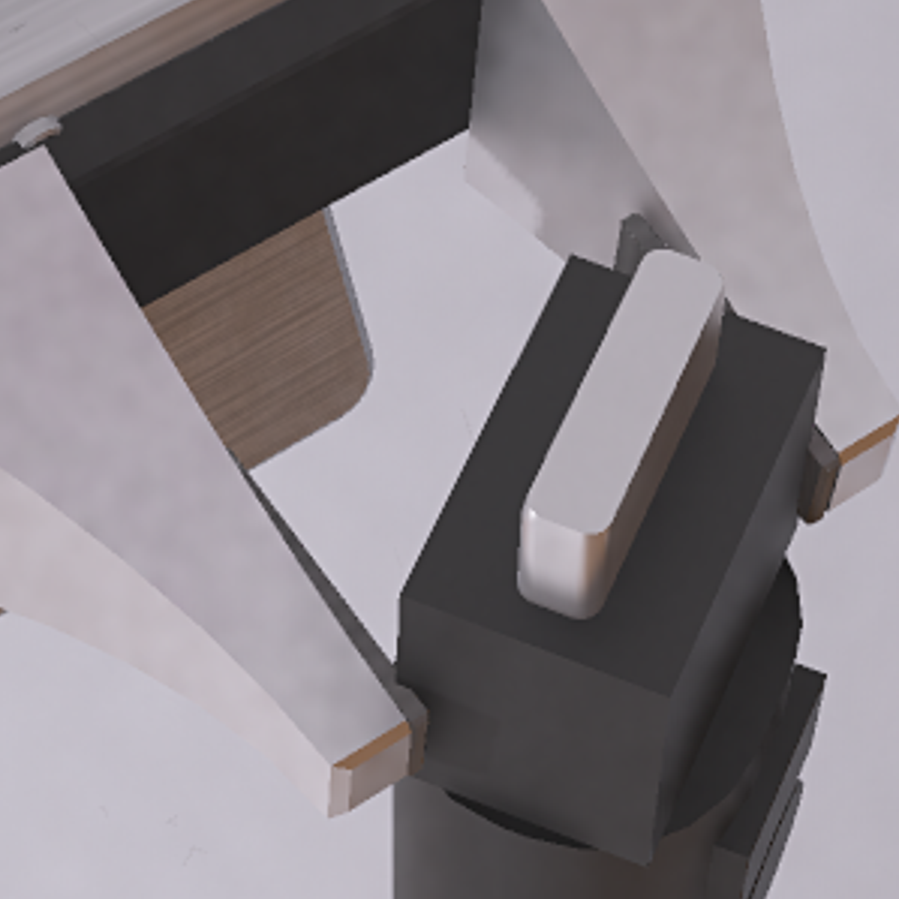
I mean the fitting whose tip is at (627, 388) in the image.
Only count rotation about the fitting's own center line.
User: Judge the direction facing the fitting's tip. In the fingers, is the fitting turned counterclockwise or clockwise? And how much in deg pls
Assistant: counterclockwise, 32 deg
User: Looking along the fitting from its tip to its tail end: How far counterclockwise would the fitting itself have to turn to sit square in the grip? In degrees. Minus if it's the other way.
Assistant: -32
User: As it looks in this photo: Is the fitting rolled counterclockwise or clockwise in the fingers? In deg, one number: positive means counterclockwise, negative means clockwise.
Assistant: 32
